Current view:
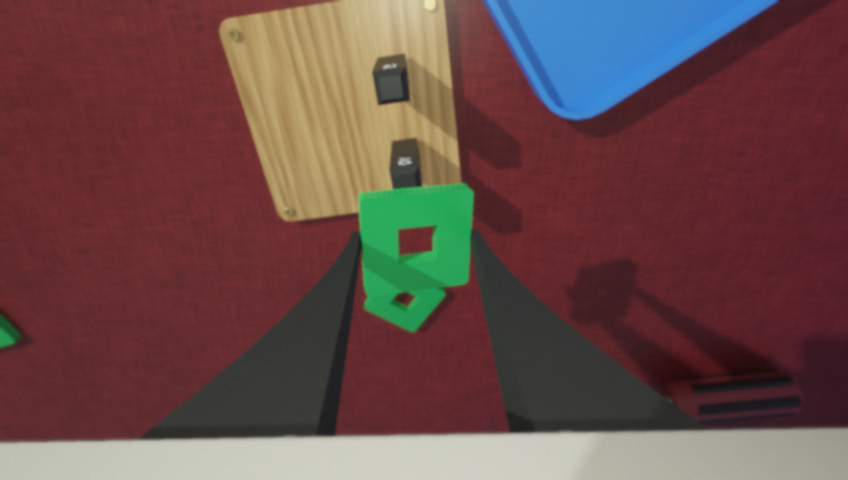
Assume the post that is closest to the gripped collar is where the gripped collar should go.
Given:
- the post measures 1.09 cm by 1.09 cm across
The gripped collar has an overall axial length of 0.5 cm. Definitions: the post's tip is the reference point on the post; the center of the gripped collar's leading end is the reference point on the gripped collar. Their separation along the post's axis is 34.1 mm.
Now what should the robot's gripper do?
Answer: Tilt the gripped collar's rear end 11° to the left, pivoting on its leading end. Turn it 8° anticlockwise, as seen from its rear end. Shift the gripped collar 0.23 cm to the left and 0.29 cm nearer to the camera. Then guide it straight on.

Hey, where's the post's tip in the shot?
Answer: (406, 183)

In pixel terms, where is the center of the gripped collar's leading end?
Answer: (414, 236)

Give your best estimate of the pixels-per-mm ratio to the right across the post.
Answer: 2.8

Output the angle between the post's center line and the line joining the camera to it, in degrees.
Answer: 23

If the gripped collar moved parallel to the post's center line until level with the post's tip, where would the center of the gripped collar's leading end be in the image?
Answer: (412, 190)
